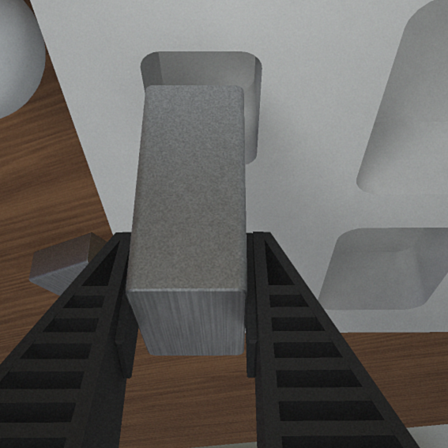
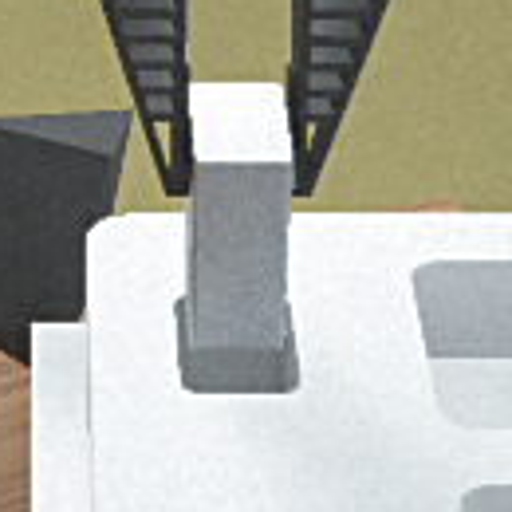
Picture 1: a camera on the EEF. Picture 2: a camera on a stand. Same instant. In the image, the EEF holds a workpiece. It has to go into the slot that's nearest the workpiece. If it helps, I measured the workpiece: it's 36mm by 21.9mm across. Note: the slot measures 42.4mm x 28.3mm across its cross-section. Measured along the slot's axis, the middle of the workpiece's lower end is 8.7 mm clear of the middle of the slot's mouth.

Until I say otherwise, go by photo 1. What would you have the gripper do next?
It's lined up and straight, so push it straight in.
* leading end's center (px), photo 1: (198,137)
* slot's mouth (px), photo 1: (204,115)
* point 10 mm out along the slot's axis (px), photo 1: (203,146)
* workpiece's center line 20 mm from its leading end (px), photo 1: (195,205)
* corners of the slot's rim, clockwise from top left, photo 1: (137,51), (263,51), (256,165), (158,165)
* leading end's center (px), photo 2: (232,307)
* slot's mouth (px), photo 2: (236,342)
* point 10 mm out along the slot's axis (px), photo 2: (237,306)
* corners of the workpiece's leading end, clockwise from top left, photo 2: (181,266), (273,265), (284,350), (189,350)
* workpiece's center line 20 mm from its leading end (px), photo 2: (235,234)
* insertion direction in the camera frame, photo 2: [-0.06, 0.85, 0.52]
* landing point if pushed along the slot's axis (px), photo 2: (230,338)
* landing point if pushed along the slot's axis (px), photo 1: (199,110)
